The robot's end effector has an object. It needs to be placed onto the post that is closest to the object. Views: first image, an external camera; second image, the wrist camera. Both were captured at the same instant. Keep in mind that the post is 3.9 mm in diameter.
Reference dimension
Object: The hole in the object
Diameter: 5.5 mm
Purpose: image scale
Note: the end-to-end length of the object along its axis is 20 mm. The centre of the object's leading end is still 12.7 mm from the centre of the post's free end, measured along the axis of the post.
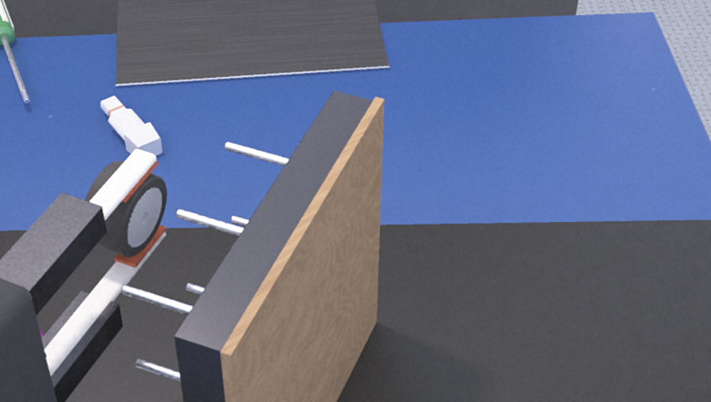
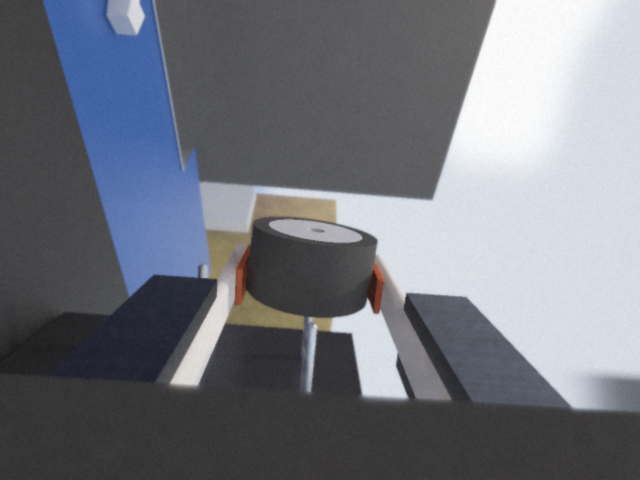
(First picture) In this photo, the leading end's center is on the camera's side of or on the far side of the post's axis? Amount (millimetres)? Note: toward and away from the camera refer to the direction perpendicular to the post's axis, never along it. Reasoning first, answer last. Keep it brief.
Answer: The first picture: leading end at [145, 217], post at [177, 213]
The second picture: leading end at [306, 293], post at [311, 323]
Let g be the gap along the axis, d the offset away from the first picture's camera, and s the offset downward in the first picture
s ≈ 5.8 mm
In the first picture it looks 12.3 mm out along the axis: 0.92 g - 0.39 d = 12.3
In the second picture it looks -2.3 mm across the axis (right is positive): -0.78 d - 0.63 s = -2.3
Solving: g = 12.6 mm, d = -1.7 mm
=> Camera's side, 1.7 mm
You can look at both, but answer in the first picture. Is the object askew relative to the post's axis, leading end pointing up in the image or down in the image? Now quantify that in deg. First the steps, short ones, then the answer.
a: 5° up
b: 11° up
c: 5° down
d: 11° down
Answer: Leading end at [145, 217]
10 mm back along its center line: [125, 209]
If it were straight, that would be at [124, 211]
The difference has a component of 2.1 px up in the image
At about 2.34 px/mm, that's 2.1 / 2.34 = 0.9 mm
Its back end leans asin(0.9 / 10) = 5° that way, so its leading end points down in the image
=> c
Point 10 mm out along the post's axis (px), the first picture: [156, 206]
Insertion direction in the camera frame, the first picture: [0.93, 0.26, -0.26]
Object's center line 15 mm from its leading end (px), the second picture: [313, 246]
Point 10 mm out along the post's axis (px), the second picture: [313, 295]
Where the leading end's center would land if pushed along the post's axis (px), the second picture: [303, 331]
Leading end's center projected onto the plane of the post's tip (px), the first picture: [171, 225]
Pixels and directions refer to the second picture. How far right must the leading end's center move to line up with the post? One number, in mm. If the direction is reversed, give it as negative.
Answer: 2.4
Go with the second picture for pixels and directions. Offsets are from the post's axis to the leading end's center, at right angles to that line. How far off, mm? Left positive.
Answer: 2.4 mm
